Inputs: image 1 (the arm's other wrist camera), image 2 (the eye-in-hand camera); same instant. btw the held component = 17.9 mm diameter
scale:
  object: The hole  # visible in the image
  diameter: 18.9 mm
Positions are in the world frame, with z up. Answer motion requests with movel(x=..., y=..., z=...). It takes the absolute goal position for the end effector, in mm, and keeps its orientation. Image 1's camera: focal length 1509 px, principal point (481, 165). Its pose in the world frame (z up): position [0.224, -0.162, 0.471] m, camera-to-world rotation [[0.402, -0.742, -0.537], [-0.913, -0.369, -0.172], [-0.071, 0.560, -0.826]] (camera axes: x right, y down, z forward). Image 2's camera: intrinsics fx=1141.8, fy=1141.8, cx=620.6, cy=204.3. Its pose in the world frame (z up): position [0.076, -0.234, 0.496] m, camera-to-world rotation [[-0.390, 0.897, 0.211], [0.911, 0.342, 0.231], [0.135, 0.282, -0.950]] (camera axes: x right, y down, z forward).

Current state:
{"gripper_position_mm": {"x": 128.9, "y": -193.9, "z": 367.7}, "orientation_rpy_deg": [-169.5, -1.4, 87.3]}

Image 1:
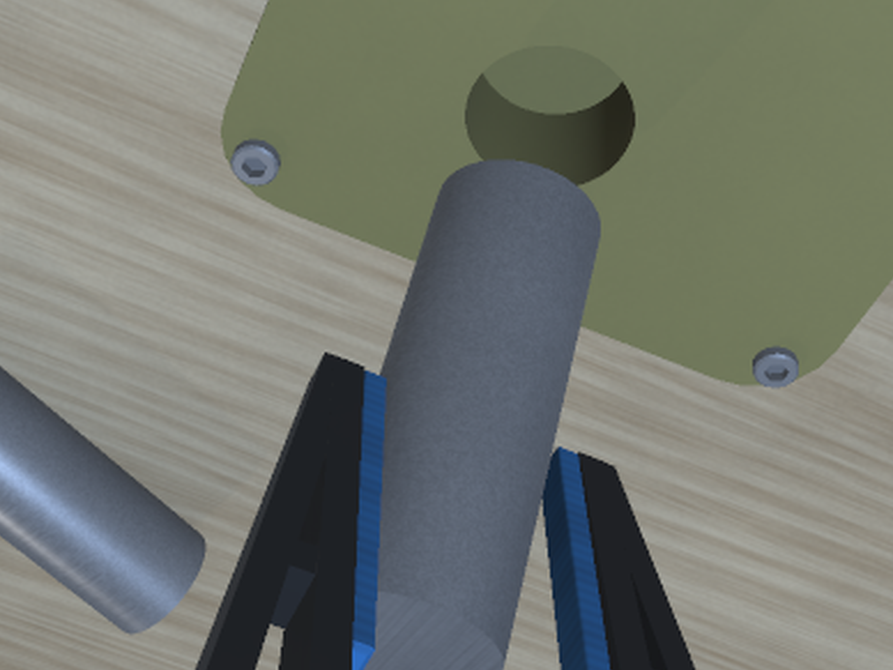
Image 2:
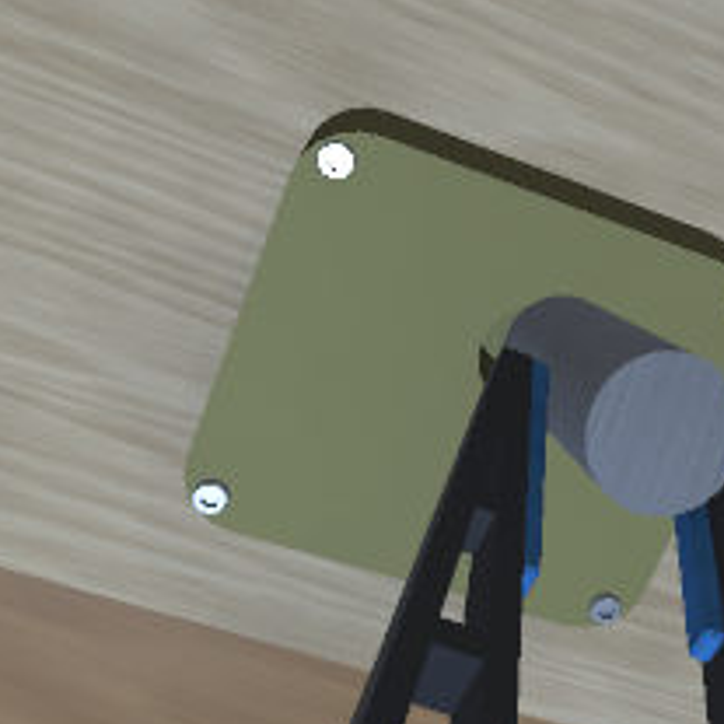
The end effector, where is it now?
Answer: {"x": 128.9, "y": -193.9, "z": 367.7}

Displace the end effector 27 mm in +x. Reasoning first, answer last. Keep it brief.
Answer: Now at {"x": 128.9, "y": -193.9, "z": 367.7}
Move by {"x": 27.0, "y": 0.0, "z": 0.0}
x: 128.9 + 27.0 = 155.9
y: -193.9 + 0.0 = -193.9
z: 367.7 + 0.0 = 367.7
Final answer: movel(x=155.9, y=-193.9, z=367.7)

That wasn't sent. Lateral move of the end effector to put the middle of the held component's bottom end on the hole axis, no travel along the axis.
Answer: movel(x=135.1, y=-194.3, z=367.7)
